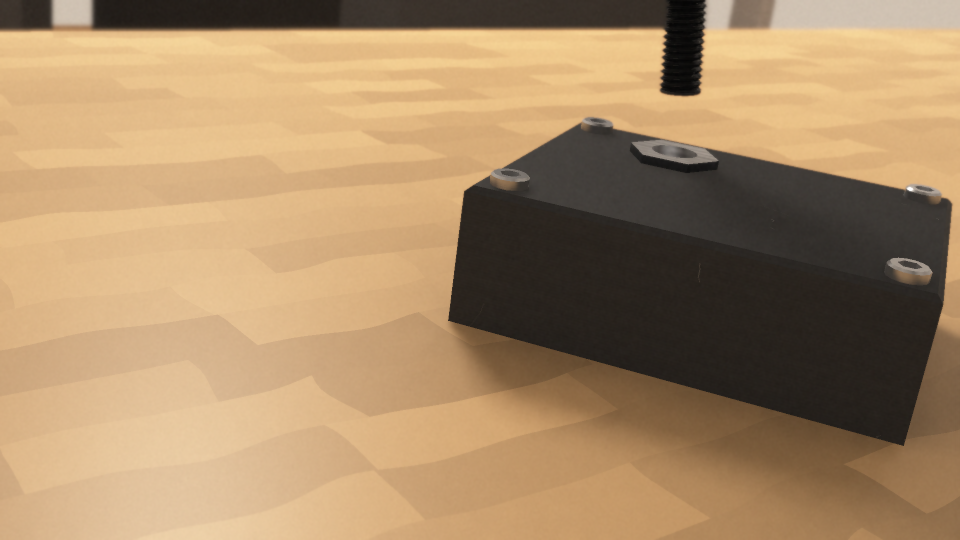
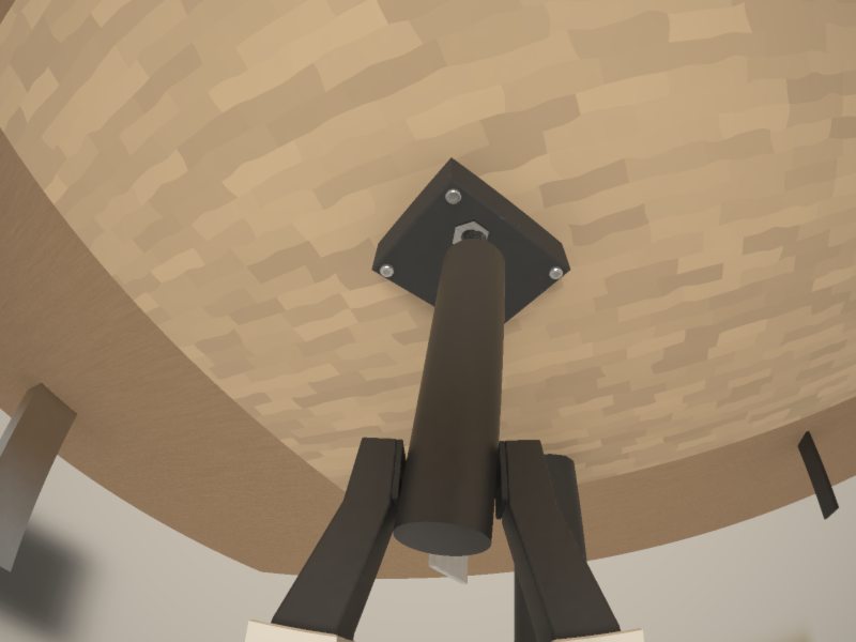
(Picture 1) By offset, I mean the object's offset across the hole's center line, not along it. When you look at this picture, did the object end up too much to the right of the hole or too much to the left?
left

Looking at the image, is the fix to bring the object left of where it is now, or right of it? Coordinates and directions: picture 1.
The fix is to bring it right.

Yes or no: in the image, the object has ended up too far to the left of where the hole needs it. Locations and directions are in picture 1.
Yes

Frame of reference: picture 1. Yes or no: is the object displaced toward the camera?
No

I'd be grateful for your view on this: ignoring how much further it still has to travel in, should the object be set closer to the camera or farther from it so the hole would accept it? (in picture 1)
closer

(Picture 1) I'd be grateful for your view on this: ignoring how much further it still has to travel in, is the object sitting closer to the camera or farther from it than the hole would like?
farther

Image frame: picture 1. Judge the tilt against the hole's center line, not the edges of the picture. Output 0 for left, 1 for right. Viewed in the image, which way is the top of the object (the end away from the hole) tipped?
0

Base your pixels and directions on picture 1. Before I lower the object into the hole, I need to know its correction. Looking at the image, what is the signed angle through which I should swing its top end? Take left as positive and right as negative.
-6°

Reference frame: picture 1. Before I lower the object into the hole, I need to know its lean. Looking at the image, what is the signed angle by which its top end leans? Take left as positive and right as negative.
6°
